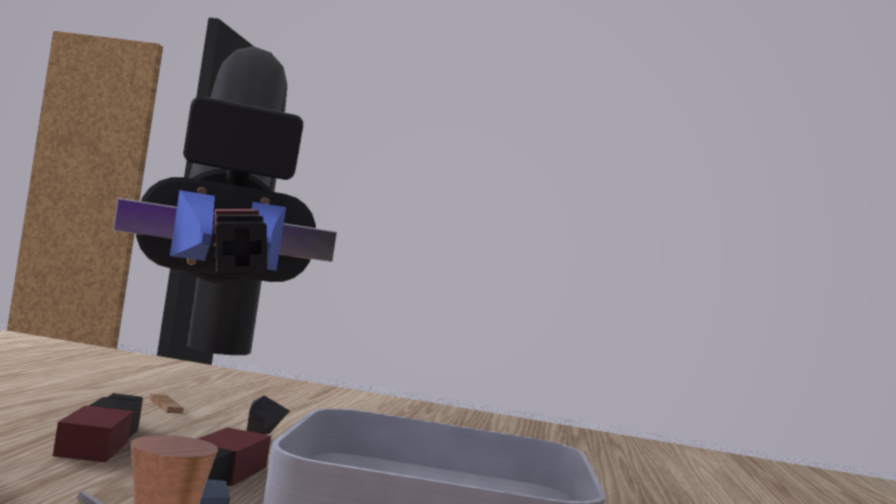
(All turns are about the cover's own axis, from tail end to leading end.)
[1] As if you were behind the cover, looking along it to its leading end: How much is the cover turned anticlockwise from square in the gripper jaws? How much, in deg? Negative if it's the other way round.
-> -9.3
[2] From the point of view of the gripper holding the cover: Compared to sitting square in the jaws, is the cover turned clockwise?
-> yes
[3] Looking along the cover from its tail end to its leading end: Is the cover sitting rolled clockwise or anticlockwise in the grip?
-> clockwise
